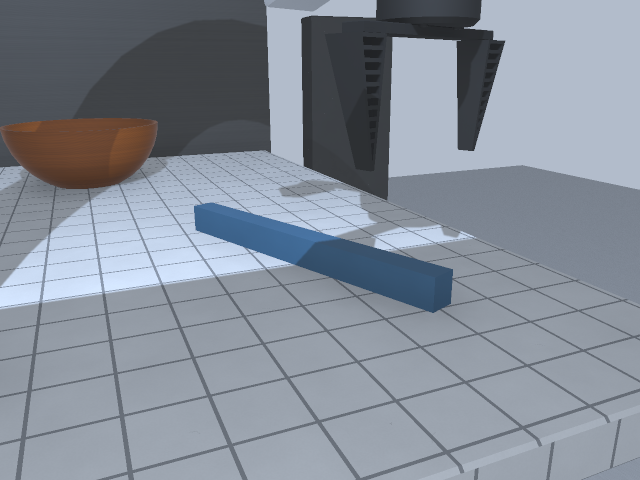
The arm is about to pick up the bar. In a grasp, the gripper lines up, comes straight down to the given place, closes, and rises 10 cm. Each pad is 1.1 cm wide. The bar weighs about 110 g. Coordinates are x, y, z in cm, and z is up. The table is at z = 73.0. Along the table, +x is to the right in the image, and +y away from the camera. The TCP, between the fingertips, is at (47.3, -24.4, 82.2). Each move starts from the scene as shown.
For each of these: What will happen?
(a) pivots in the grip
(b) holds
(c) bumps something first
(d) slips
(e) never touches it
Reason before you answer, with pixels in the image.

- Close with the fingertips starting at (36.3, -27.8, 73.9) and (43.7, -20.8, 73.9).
Open fingertips: (240, 305) and (356, 265)
Their height above the table: 0.9 cm
Way in: a finger hits the bar at (362, 248).
Answer: c

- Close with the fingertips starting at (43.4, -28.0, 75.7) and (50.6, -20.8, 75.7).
Open fingertips: (359, 278) and (453, 241)
Their height above the table: 2.7 cm
Way in: clear.
Between the pads: nothing. They close 0.4 cm short of it.
Answer: e

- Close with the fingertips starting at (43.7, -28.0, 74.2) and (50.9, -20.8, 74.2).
Open fingertips: (364, 302) and (456, 261)
Their height above the table: 1.2 cm
Way in: clear.
The fingers overlap it by 1.2 cm from their tips.
Width at the pads: 1.9 cm
Once gripped, the pads press on it head-on.
Weight: about 110 g
Center of mass: (298, 245), 10.9 cm horizontally from the middle of where it's gripped
The pads can hold that.
Answer: b

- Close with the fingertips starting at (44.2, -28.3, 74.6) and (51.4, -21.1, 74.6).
Open fingertips: (372, 298) and (464, 257)
Their height above the table: 1.6 cm
Way in: clear.
The fingers overlap it by 0.8 cm from their tips.
Width at the pads: 1.9 cm
Once gripped, the pads press on it head-on.
Weight: about 110 g
Center of mass: (298, 245), 11.5 cm horizontally from the middle of where it's gripped
The pads can hold that.
Answer: b

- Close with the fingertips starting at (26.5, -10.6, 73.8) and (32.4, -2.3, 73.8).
Open fingertips: (157, 229) and (236, 206)
Their height above the table: 0.8 cm
Way in: clear.
Between the pads: nothing. They close 0.4 cm to the side of it.
Answer: e

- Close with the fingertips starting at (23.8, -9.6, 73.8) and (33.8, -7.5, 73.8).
Open fingertips: (132, 226) and (244, 219)
Their height above the table: 0.8 cm
Way in: clear.
The fingers overlap it by 1.6 cm from their tips.
They meet a corner or a slope.
That's too steep for friction to hold.
Answer: d

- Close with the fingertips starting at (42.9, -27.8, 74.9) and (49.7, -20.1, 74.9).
Open fingertips: (351, 289) and (438, 249)
Their height above the table: 1.9 cm
Way in: clear.
The fingers overlap it by 0.5 cm from their tips.
Width at the pads: 2.0 cm
Once gripped, the pads press on it head-on.
Weight: about 110 g
Center of mass: (298, 245), 9.8 cm horizontally from the middle of where it's gripped
The pads can hold that.
Answer: b

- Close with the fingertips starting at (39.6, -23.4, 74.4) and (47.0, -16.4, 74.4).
Open fingertips: (298, 272) and (394, 240)
Their height above the table: 1.4 cm
Way in: clear.
The fingers overlap it by 1.0 cm from their tips.
Width at the pads: 2.0 cm
Once gripped, the pads press on it head-on.
Weight: about 110 g
Center of mass: (298, 245), 4.8 cm horizontally from the middle of where it's gripped
The pads can hold that.
Answer: b
